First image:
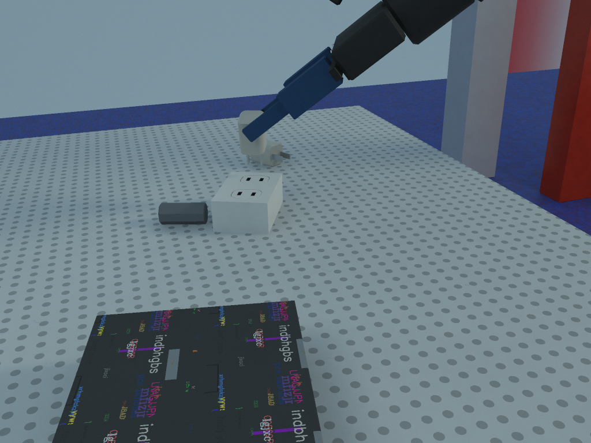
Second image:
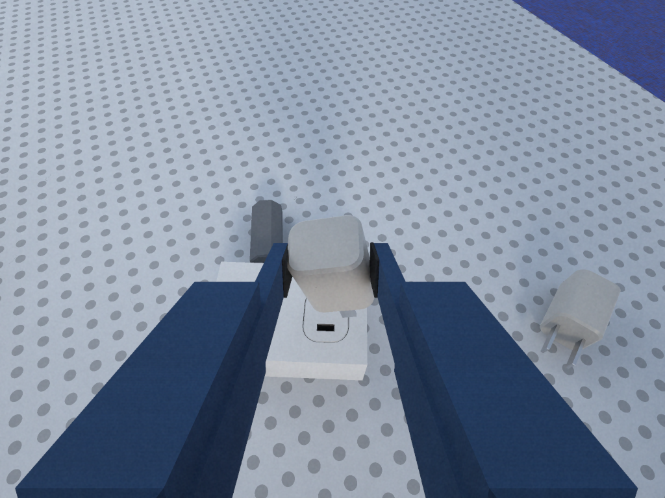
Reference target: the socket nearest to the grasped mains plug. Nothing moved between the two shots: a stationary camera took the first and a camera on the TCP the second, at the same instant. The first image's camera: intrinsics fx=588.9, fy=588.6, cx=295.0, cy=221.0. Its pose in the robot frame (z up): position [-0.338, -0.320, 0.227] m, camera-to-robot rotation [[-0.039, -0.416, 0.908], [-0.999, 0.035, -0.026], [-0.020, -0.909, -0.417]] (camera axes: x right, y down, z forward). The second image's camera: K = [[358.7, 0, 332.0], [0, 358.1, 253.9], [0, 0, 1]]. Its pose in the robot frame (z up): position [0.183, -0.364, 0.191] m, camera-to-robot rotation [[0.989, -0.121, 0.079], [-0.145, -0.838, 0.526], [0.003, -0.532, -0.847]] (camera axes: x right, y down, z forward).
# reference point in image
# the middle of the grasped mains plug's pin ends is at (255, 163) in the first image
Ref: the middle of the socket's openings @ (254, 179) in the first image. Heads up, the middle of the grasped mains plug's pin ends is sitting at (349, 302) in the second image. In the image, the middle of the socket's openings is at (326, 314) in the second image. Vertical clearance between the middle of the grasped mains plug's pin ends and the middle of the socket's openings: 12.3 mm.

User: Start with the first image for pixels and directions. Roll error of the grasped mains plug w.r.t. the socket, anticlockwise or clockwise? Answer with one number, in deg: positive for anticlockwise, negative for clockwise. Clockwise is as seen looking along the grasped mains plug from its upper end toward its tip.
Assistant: 2
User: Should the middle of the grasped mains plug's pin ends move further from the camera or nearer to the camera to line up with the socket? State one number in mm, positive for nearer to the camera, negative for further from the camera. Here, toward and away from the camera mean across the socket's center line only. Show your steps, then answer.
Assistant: The first image: tip at (255, 163), socket at (254, 179)
The second image: tip at (349, 302), socket at (326, 314)
Let g be the gap along the axis, d the offset away from the first image's camera, and s the offset to the right in the first image
s ≈ 1.1 mm
In the first image it looks 15.2 mm out along the axis: 0.94 g + 0.35 d = 15.2
In the second image it looks 10.5 mm across the axis (right is positive): 0.99 d + 0.15 s = 10.5
Solving: g = 12.3 mm, d = 10.4 mm
Final answer: 10.4
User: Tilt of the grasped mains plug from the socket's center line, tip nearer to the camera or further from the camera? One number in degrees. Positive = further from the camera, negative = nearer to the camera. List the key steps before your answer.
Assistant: If it were straight, the grasped mains plug would be seen about 71° from end-on
It's seen about 59° from end-on
Its upper end leans 71 - 59 = 12° nearer to the camera, so its tip points further from the camera
Final answer: 12
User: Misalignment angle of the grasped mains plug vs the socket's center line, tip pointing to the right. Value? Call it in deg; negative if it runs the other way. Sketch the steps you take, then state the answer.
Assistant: Tip at (255, 163)
50 mm back along its center line: (251, 116)
If it were straight, that would be at (252, 112)
The difference has a component of 1.8 px to the left
At about 1.09 px/mm, that's 1.8 / 1.09 = 1.7 mm
Its upper end leans asin(1.7 / 50) = 2° that way, so its tip points to the right
Final answer: 2
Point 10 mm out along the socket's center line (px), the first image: (254, 169)
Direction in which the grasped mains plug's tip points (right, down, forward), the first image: [0.04, 0.80, 0.60]
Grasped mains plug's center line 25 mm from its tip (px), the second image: (338, 277)
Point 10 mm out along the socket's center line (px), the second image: (326, 306)
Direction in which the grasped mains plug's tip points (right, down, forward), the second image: [0.21, 0.51, 0.83]
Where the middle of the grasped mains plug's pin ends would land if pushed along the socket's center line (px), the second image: (348, 313)
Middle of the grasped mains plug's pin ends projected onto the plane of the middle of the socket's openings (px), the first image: (255, 175)
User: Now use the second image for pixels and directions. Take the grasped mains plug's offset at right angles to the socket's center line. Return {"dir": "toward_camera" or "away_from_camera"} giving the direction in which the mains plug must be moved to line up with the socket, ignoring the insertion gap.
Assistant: {"dir": "toward_camera"}
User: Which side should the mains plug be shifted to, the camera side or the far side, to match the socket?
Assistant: The camera side, 1.3 mm.
